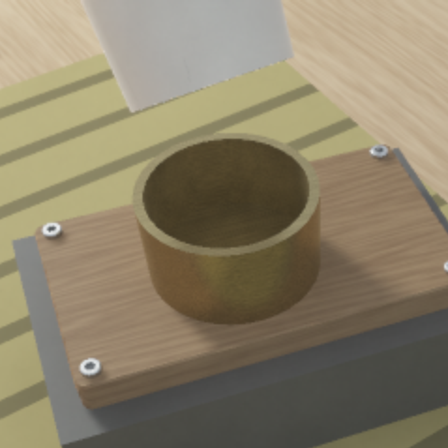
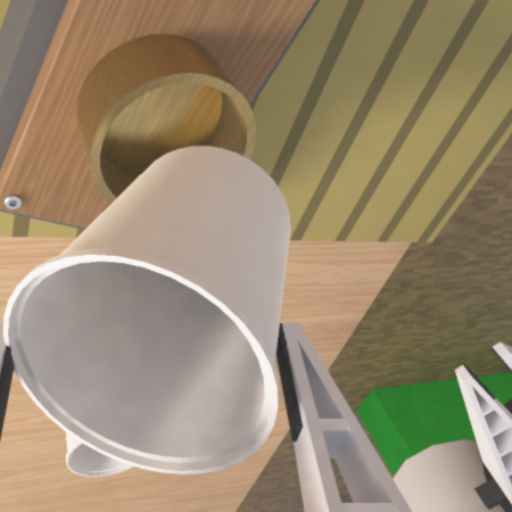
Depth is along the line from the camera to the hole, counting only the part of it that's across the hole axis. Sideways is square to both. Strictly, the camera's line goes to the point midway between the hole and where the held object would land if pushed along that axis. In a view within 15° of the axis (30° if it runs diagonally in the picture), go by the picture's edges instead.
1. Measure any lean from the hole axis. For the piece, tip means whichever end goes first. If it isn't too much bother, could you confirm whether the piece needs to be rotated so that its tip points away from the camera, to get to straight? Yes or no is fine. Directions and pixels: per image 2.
No
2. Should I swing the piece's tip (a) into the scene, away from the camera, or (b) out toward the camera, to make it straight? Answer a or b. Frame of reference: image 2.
b
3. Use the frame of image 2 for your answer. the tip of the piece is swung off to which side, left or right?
right
